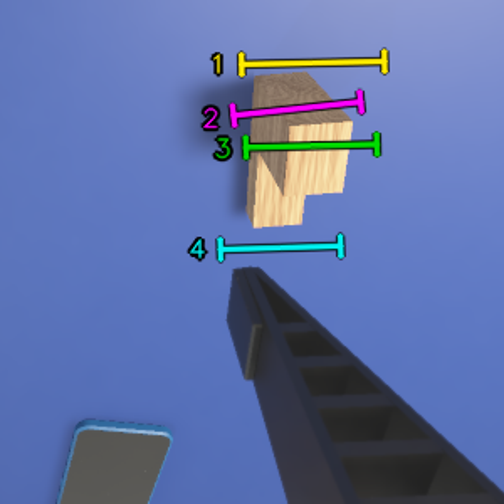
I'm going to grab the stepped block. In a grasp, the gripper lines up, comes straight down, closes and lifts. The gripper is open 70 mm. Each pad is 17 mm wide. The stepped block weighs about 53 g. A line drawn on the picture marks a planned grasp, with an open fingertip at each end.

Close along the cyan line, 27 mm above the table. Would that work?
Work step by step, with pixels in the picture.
Open fingertips: (220, 249) and (340, 246)
Way in: clear.
Between the pads: nothing. They close 11 mm short of it.
Answer: No
